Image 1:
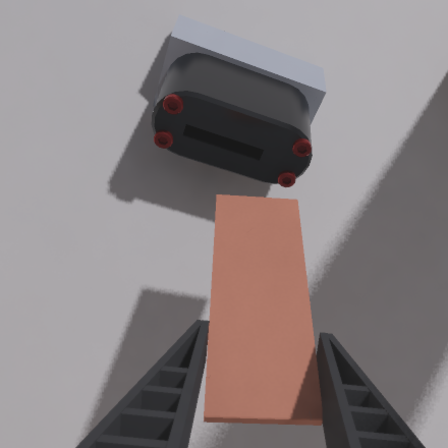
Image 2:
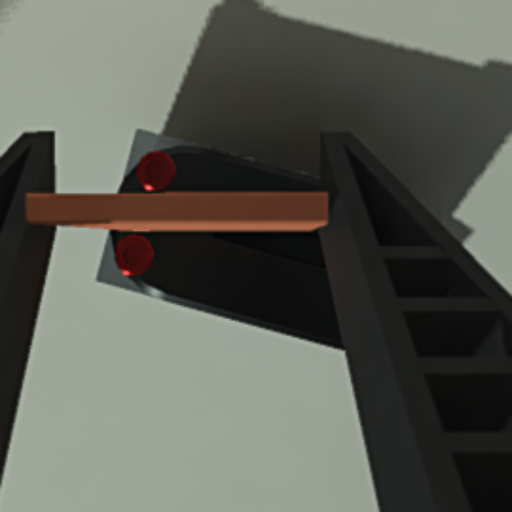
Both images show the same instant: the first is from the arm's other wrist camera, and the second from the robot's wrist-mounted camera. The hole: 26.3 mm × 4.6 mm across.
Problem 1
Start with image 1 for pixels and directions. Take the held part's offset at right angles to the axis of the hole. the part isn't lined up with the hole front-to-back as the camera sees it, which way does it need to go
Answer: forward, toward the camera
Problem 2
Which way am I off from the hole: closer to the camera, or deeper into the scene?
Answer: Deeper into the scene.
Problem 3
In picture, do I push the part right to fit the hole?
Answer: No
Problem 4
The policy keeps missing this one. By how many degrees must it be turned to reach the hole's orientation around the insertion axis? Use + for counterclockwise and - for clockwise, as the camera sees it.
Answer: -15°
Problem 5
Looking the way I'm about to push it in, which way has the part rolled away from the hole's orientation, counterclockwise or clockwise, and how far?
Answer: Counterclockwise, 15°.
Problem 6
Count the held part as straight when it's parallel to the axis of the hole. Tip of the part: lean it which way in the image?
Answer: Right
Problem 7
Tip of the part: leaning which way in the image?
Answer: Left
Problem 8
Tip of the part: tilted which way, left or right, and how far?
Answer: 3° to the left
